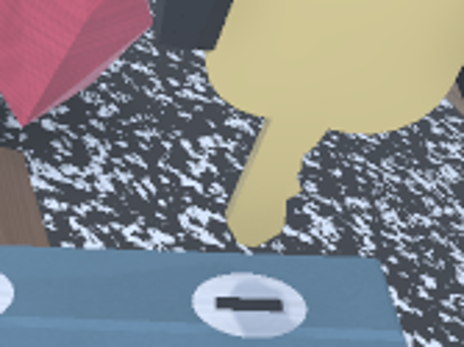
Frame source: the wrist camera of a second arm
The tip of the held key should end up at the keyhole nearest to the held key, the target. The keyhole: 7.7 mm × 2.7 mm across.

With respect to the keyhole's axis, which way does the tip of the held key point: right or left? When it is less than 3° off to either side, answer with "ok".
left

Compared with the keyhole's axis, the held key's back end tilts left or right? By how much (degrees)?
right, 15°

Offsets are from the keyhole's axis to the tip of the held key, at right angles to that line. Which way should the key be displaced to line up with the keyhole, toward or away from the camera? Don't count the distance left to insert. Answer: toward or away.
toward

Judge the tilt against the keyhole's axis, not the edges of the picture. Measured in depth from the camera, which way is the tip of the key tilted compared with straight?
Away from the camera

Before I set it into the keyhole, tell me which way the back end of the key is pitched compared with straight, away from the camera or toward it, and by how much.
Toward the camera by 11°
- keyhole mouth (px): [249, 304]
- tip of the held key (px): [246, 240]
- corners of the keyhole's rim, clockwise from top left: [214, 296], [281, 299], [284, 312], [215, 309]
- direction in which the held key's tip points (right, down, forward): [-0.21, 0.78, 0.59]
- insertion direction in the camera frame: [0.01, 0.92, 0.40]
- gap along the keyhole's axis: 4.0 mm
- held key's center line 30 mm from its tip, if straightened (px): [262, 3]
